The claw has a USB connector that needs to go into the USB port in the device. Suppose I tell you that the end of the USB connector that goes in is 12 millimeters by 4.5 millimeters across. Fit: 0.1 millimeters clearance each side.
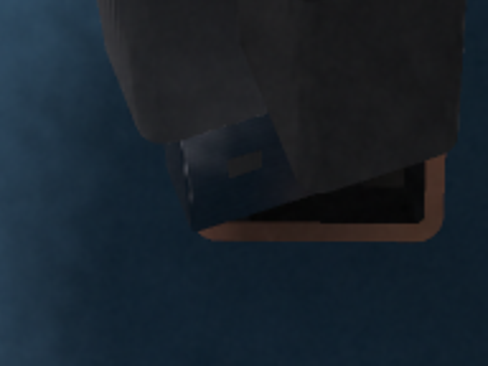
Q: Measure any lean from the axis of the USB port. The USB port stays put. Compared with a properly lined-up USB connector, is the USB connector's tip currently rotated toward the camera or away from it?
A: The tip is rotated 5.7° toward the camera.

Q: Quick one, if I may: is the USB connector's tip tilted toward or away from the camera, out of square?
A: Toward

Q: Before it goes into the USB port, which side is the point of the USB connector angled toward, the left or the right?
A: It's angled toward the left.

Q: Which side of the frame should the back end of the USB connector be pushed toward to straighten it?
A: Left

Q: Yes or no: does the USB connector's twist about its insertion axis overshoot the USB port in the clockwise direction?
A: No

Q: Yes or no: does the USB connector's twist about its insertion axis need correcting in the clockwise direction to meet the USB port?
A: Yes

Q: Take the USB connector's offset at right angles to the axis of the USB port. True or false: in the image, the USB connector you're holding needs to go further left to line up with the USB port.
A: False
